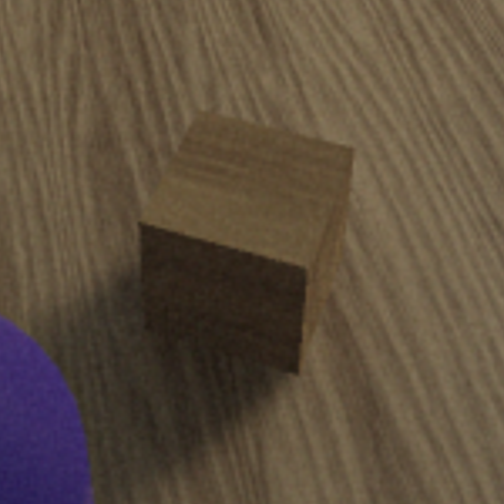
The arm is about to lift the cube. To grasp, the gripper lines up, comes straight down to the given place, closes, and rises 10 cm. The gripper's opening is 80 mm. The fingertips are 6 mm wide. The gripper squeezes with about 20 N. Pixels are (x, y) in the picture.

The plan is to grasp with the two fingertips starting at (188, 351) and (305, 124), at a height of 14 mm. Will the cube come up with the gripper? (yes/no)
yes
